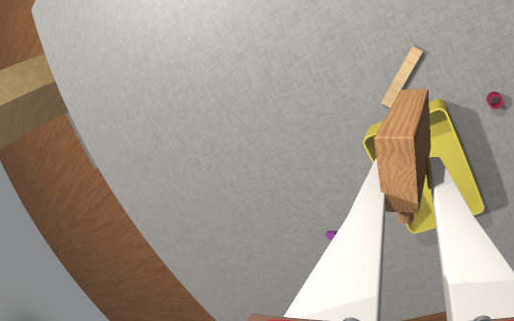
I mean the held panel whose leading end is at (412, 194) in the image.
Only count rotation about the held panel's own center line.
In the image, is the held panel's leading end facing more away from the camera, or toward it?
away

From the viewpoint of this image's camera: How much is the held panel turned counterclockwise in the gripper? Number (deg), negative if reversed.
-9.6

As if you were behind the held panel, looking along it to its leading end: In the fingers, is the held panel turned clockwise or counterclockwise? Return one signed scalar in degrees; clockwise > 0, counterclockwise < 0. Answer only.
9.6
